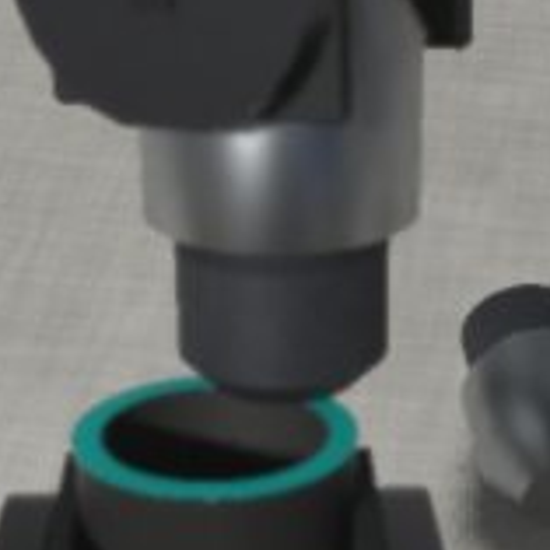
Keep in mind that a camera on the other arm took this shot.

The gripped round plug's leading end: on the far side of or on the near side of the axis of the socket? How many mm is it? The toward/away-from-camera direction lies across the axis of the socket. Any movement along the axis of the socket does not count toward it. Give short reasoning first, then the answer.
Leading end at (283, 375), socket at (215, 432)
Gap along the axis ≈ 0.2 mm
Pushed straight in, it lands at (283, 377)
Its miss has a component of 54.2 px to the far side
Scale that way ≈ 5.28 px/mm
Offset = 54.2 / 5.28 = 10.3 mm
Final answer: far side, 10.3 mm
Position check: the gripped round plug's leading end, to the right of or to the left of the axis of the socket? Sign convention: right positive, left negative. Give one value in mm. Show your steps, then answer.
Leading end at (283, 375), socket at (215, 432)
Gap along the axis ≈ 0.2 mm
Pushed straight in, it lands at (283, 377)
Its miss has a component of 69.5 px right
Scale that way ≈ 12.89 px/mm
Offset = 69.5 / 12.89 = 5.4 mm
Final answer: 5.4
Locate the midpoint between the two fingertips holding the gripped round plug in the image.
(271, 74)
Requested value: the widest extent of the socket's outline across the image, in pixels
231 px
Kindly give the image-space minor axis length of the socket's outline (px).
97 px
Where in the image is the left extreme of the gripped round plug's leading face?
(210, 376)
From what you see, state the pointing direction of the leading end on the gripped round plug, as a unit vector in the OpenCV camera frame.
[0.01, 0.90, 0.44]
